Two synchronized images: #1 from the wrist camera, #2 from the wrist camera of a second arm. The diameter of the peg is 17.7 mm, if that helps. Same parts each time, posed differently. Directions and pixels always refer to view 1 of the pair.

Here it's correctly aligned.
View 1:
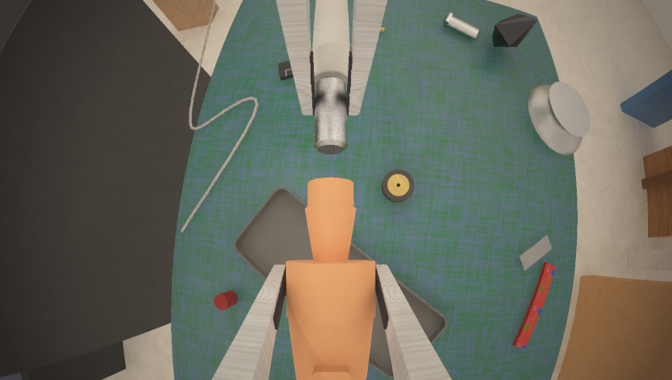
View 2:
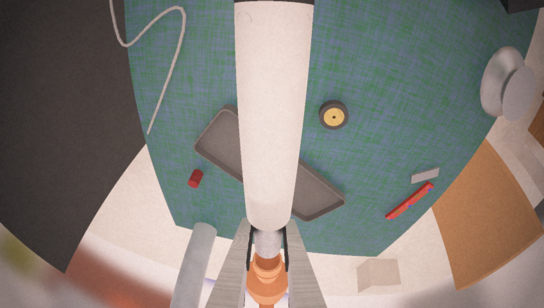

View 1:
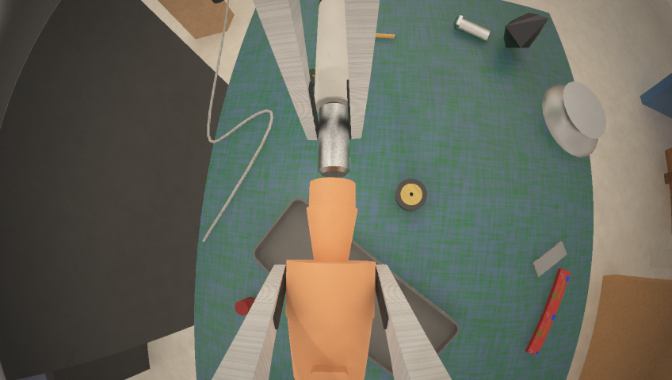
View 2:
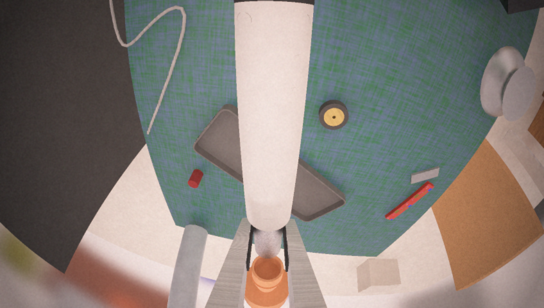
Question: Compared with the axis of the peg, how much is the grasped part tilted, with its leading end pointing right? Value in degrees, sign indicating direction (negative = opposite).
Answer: 1
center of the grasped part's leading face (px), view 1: (332, 183)
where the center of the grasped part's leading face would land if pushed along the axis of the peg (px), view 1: (332, 168)
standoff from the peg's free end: 7.9 mm

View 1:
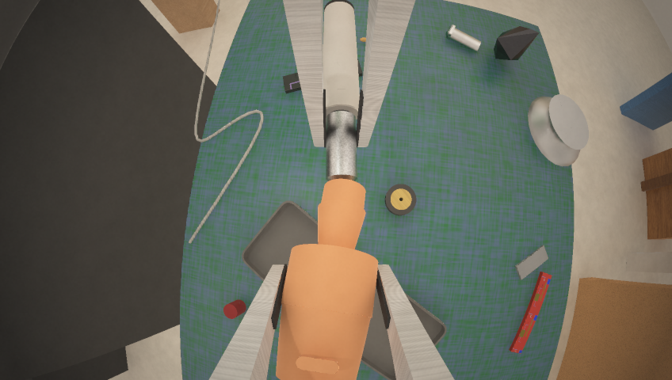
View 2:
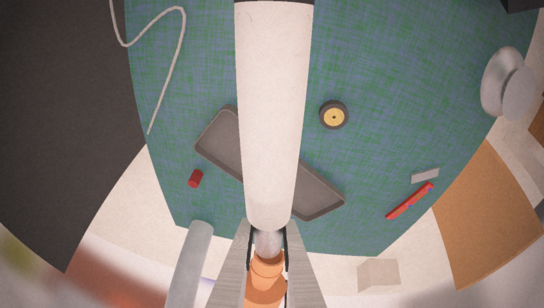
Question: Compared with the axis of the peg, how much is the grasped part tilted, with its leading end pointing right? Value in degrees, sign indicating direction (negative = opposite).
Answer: 8
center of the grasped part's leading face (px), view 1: (344, 189)
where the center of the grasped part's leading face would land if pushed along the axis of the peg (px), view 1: (344, 181)
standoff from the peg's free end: 4.6 mm

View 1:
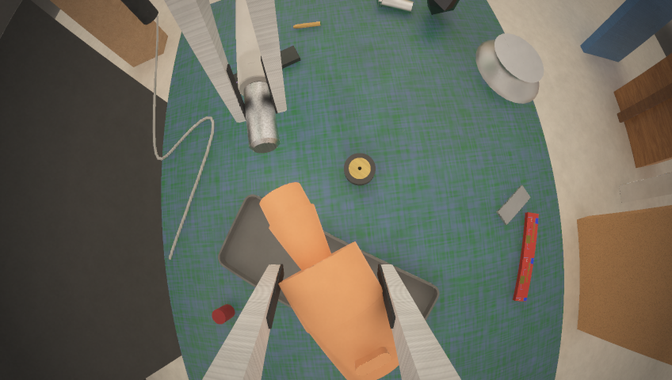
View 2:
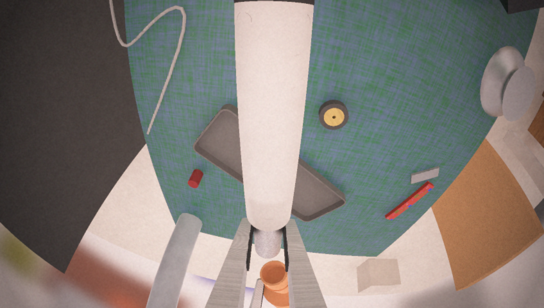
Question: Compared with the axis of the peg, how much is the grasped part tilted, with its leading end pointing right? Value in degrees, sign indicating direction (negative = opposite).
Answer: -16
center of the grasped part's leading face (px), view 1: (279, 194)
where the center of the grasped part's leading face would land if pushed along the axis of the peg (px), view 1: (270, 141)
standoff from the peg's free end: 29.4 mm
